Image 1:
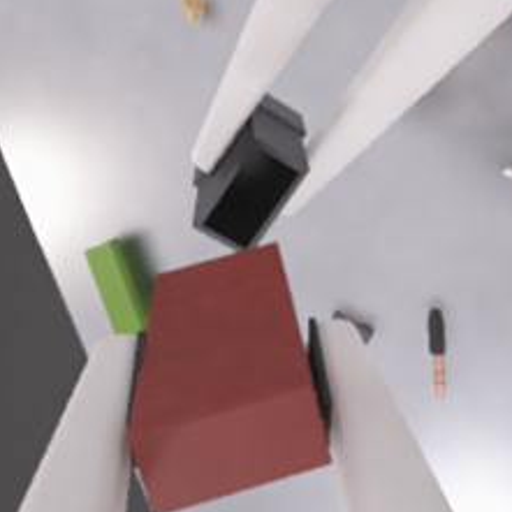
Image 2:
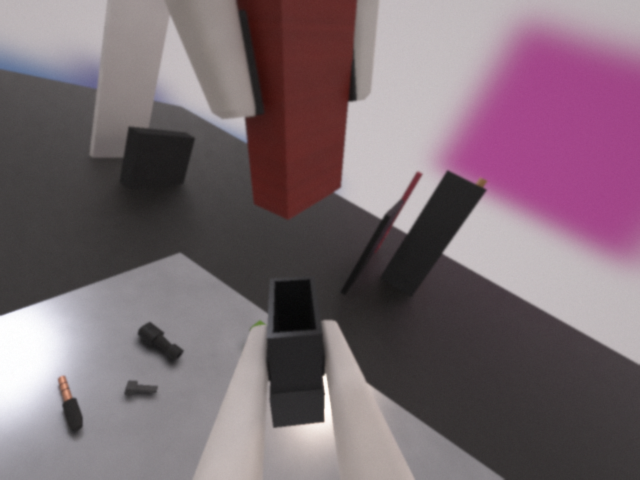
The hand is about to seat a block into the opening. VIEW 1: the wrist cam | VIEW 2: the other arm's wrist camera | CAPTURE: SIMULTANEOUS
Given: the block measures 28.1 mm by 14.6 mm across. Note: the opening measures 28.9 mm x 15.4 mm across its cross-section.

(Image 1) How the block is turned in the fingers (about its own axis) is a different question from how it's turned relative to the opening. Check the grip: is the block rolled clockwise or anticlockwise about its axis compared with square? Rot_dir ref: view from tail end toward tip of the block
Anticlockwise

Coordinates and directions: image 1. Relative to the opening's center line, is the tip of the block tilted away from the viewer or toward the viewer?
Away

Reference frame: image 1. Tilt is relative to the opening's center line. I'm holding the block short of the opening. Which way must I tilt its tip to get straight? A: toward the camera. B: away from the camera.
A

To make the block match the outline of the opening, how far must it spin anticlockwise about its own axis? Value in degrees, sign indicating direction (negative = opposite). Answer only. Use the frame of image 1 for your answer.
+43

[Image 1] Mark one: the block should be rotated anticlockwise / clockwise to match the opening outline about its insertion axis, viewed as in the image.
anticlockwise

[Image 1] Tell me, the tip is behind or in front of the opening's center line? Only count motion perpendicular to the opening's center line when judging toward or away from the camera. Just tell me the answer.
Behind

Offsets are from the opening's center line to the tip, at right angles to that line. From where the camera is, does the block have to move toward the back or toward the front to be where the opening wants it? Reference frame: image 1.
front

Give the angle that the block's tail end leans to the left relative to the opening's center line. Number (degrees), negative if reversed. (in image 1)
-2
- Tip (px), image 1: [225, 285]
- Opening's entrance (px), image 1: [250, 199]
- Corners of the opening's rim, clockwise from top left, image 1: [255, 145], [300, 172], [246, 250], [201, 225]
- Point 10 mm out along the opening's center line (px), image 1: [251, 213]
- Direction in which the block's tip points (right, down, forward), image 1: [-0.14, -0.22, 0.97]
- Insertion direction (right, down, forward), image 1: [-0.10, -0.30, 0.95]
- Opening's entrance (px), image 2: [293, 303]
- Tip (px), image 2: [299, 196]
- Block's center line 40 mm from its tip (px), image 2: [299, 57]
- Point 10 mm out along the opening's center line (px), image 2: [292, 283]
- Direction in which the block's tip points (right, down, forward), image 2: [-0.04, 0.81, 0.59]
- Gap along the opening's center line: 42.3 mm
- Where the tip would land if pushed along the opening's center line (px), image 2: [302, 292]
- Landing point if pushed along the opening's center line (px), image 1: [228, 208]
